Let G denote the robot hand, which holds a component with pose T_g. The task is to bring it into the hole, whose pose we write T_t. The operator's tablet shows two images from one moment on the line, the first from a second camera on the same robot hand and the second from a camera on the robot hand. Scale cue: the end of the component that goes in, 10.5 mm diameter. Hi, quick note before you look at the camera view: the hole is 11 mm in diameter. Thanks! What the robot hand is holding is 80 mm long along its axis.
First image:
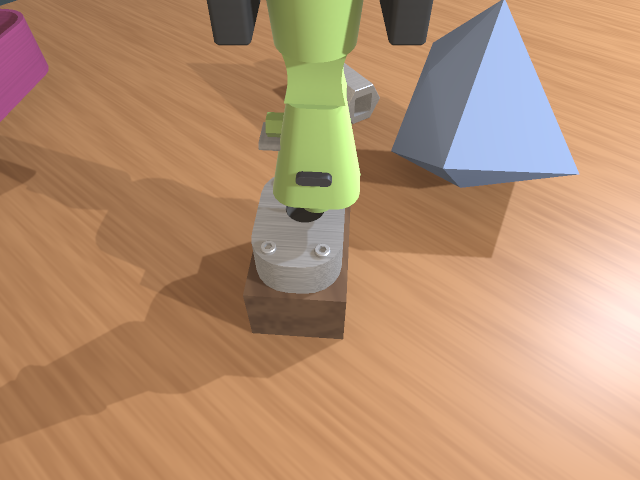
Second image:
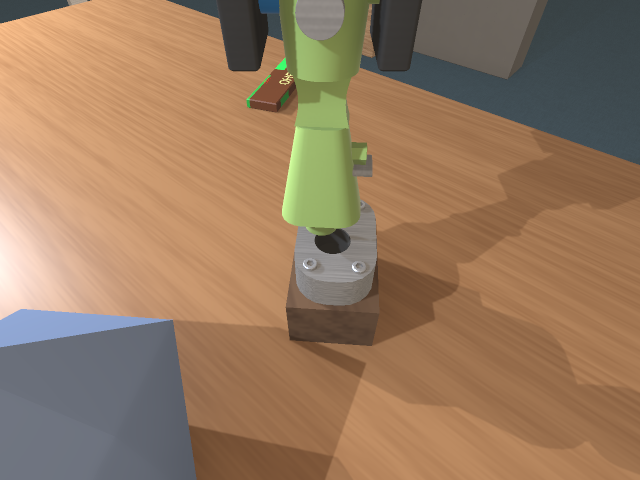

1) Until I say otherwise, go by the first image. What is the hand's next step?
Tilt the component's rear end 4° away from the viewer, pivoting on its tip. Move the component 3.5 mm to the left and 1.9 mm away from the viewer. Then guide it straight in.
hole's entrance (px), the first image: (305, 208)
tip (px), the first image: (317, 199)
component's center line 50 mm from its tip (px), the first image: (315, 25)
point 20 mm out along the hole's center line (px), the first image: (303, 154)
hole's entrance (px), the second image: (332, 240)
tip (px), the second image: (321, 224)
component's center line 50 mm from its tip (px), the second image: (323, 55)
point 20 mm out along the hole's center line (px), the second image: (334, 192)
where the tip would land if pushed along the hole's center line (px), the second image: (321, 236)
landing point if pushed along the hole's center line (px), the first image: (317, 212)
